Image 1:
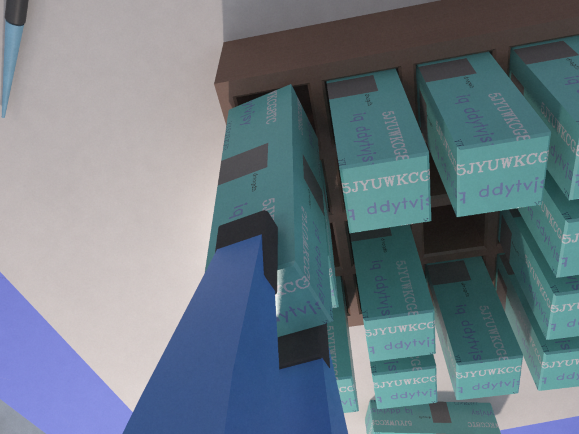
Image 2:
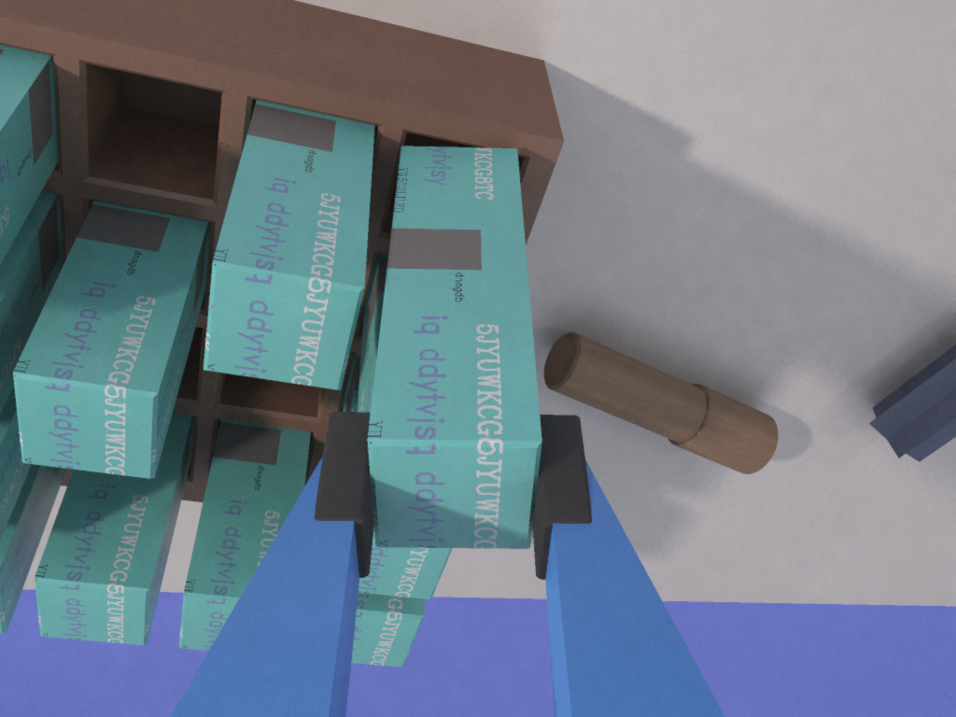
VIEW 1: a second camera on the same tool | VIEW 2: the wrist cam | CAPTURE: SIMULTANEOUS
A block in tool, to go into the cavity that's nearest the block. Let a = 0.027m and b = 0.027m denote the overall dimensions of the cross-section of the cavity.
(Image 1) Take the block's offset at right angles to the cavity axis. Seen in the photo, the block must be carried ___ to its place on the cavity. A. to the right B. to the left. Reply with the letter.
A

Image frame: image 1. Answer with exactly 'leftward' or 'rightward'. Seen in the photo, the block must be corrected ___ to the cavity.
rightward

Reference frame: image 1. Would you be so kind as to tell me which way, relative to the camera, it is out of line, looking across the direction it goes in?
Toward the camera

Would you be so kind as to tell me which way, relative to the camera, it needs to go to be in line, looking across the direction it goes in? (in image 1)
Away from the camera

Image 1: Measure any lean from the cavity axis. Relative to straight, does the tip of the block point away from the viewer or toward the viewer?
toward

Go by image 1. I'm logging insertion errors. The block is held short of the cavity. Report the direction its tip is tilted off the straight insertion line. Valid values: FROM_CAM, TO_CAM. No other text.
TO_CAM

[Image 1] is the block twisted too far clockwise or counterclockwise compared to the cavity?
counterclockwise
